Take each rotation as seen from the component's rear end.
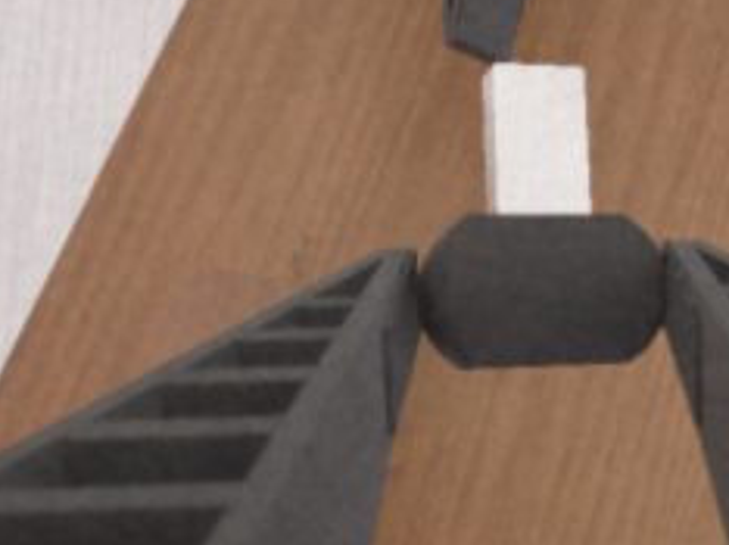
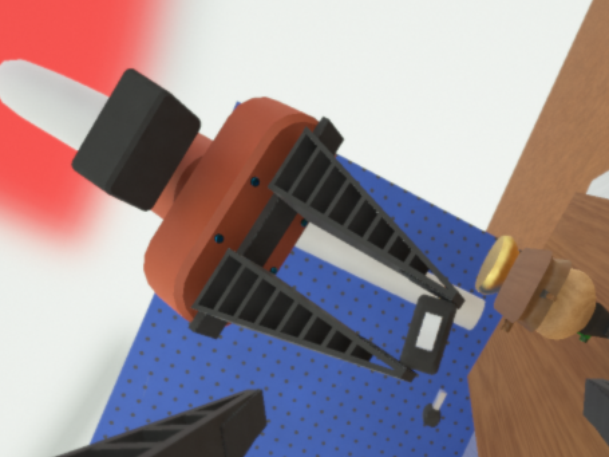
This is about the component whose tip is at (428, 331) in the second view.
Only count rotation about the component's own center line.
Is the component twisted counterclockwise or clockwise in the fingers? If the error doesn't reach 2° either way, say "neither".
clockwise
